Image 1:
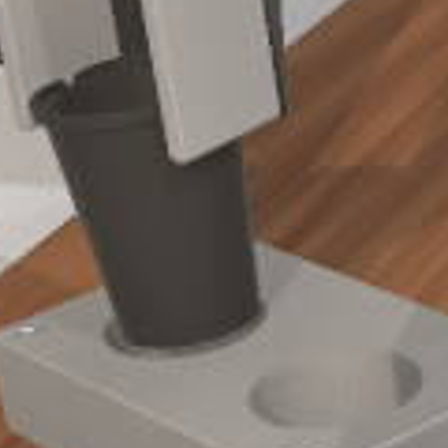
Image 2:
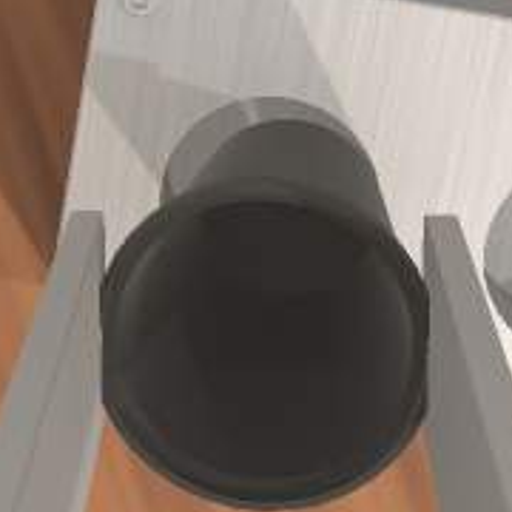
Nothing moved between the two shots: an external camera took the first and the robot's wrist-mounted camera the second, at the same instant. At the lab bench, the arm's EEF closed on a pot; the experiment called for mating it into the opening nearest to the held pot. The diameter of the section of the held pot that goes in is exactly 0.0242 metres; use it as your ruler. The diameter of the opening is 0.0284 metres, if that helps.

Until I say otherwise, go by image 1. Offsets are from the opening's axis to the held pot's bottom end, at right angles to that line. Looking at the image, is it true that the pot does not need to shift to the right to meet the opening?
Yes
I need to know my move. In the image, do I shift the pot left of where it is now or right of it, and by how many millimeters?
Left of it, 1.1 mm
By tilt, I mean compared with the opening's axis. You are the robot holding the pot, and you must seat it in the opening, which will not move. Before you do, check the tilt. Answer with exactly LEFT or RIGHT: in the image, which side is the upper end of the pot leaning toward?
LEFT
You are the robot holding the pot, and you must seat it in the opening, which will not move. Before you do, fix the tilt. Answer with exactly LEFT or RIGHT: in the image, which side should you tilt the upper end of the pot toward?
RIGHT
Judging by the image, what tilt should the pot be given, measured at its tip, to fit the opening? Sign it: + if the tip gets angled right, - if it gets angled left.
-3°
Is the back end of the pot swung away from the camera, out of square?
Yes
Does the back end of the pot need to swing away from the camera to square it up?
No
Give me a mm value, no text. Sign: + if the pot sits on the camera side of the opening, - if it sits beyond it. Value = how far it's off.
2.2
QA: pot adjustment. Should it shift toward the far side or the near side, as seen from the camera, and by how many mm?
Far side, 2.2 mm
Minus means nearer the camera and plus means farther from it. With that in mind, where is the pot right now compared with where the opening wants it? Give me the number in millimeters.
-2.2 mm
